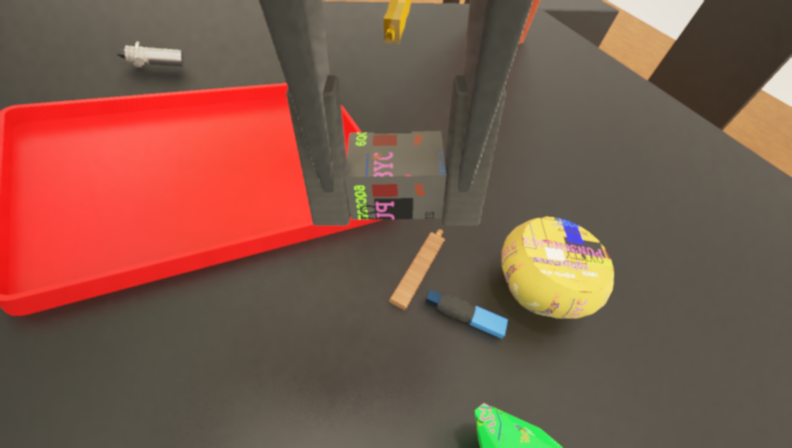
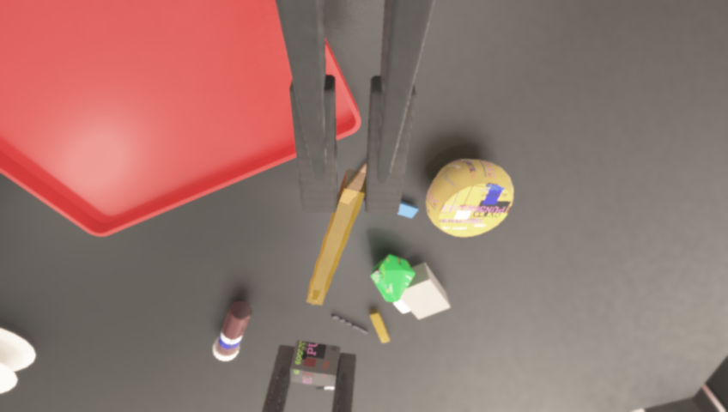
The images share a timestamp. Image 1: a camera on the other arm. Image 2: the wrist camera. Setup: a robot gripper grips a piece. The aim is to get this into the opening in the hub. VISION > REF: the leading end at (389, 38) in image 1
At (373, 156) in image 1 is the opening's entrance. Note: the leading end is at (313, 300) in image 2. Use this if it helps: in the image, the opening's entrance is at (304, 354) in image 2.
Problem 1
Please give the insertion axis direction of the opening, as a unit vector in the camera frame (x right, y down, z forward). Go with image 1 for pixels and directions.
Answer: [0.00, 0.76, -0.65]
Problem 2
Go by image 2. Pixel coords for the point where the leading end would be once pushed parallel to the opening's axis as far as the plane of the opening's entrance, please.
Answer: (310, 363)
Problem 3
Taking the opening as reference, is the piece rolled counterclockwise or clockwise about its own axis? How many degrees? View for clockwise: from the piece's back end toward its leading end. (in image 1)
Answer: counterclockwise, 2 degrees
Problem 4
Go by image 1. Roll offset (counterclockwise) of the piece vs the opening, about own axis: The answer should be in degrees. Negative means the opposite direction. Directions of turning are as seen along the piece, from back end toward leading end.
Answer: 2
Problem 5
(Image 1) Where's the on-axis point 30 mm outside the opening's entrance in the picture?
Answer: (376, 97)
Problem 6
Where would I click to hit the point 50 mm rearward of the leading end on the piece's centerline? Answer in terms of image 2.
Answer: (340, 224)
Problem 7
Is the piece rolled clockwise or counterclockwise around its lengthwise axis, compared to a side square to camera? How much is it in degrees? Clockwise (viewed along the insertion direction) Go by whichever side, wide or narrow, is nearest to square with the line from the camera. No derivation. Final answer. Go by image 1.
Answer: clockwise, 18 degrees
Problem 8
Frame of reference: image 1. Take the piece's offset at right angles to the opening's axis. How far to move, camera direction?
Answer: 4 mm away from the camera.
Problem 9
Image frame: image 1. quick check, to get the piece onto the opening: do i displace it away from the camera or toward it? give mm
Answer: away from the camera, 4 mm
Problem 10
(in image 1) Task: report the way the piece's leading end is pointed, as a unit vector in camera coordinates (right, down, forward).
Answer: [-0.15, 0.76, -0.63]
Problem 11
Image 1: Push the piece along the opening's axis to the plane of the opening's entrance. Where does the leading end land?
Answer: (387, 145)
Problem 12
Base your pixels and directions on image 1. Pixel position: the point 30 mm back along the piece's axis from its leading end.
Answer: (400, 4)
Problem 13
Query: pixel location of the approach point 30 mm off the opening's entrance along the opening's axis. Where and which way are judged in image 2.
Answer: (304, 328)
